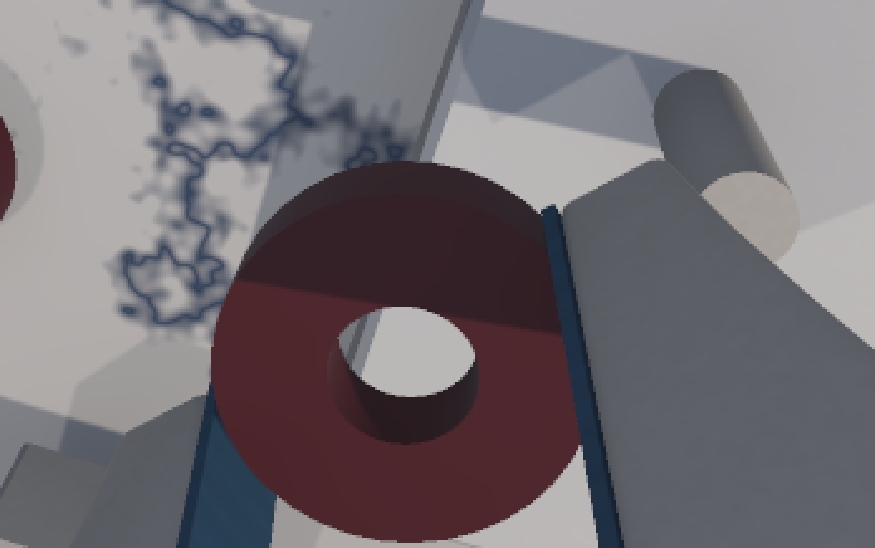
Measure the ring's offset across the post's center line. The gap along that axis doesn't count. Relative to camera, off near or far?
Near
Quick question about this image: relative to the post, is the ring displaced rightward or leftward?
It's displaced leftward.
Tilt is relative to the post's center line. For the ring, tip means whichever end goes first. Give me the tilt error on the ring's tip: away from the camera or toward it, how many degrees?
Away from the camera, 3°
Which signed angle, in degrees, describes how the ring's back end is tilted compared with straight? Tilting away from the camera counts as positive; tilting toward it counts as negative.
-3°
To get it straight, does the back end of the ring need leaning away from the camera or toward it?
Away from the camera
